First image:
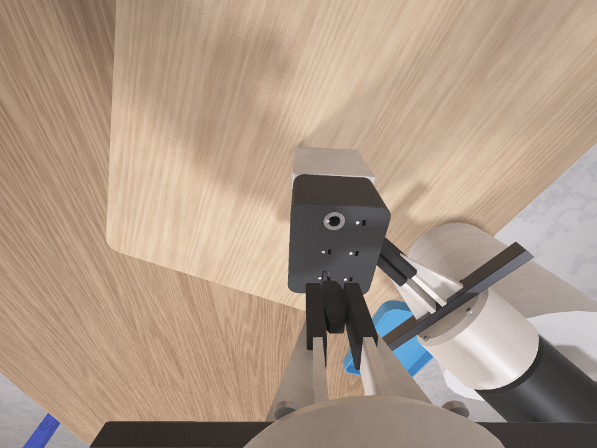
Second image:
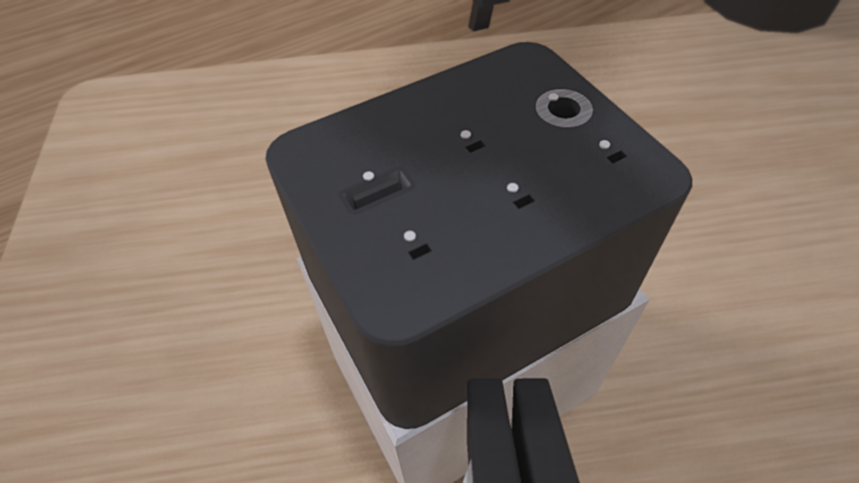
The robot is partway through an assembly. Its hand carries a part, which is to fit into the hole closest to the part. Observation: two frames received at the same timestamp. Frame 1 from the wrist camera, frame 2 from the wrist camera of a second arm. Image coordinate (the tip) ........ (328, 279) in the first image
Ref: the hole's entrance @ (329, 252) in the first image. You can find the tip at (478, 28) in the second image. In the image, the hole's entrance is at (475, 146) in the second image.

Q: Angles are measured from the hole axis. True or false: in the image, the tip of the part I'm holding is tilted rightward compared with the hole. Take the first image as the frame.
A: False
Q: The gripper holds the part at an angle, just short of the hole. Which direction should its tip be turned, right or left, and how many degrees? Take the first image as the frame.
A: Right, 2 degrees
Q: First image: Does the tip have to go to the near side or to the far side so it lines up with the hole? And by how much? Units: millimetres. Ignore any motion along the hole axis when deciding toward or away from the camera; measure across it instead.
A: Far side, 2 mm
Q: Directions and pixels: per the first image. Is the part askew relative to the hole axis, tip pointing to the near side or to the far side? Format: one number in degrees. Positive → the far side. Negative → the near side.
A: +11
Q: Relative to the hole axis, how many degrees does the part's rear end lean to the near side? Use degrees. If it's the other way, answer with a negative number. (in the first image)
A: +11
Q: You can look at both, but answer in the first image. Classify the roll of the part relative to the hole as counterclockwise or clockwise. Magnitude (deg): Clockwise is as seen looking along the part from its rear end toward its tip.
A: Counterclockwise, 4 deg
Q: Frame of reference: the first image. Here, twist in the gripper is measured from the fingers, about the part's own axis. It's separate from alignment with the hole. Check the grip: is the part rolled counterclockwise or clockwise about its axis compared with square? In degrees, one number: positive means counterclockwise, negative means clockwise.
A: 0
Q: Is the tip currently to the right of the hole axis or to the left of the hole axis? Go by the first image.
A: Left
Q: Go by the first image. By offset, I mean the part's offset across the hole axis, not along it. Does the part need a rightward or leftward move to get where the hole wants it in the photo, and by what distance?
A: Rightward, 3 mm
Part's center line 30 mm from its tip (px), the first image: (335, 320)
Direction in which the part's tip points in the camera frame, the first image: [0.01, -0.37, 0.93]
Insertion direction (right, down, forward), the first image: [0.01, -0.54, 0.84]
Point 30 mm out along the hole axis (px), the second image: (482, 15)
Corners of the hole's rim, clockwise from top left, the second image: (464, 146), (480, 139), (486, 146), (470, 153)
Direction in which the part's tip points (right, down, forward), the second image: [-0.13, 0.66, 0.74]
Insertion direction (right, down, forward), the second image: [0.03, 0.59, 0.81]
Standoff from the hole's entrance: 25 mm
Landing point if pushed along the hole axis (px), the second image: (473, 134)
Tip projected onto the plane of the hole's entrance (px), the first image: (324, 249)
